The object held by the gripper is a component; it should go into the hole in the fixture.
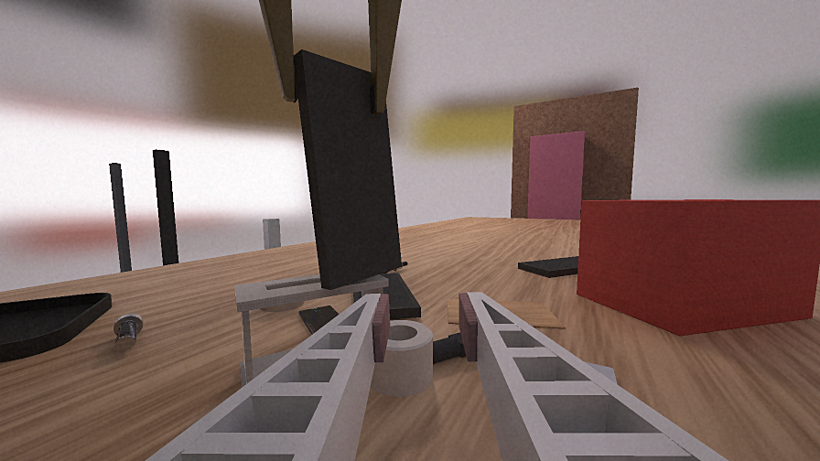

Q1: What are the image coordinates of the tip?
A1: (365, 276)
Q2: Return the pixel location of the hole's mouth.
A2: (317, 280)
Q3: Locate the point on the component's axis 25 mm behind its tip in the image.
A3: (361, 235)
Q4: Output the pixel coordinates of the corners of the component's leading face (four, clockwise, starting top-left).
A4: (321, 288), (392, 265), (402, 266), (330, 290)
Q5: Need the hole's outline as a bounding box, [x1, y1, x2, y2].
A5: [265, 272, 364, 289]
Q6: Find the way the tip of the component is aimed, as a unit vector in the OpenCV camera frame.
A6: [0.09, 0.99, 0.10]
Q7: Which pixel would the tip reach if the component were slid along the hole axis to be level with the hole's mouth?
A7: (365, 279)
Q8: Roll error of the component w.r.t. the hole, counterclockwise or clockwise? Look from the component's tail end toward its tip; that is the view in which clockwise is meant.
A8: Counterclockwise
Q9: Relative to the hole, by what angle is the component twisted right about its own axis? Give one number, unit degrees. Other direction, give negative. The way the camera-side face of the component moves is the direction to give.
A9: +17.1
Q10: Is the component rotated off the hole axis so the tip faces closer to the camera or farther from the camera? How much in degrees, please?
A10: 1.4 degrees closer
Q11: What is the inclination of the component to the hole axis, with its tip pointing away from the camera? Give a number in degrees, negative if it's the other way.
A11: -1.4
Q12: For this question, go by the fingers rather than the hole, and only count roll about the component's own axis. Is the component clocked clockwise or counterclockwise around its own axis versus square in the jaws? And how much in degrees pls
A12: 17.0 degrees counterclockwise
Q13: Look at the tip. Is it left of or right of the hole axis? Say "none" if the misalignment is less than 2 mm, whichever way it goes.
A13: Right
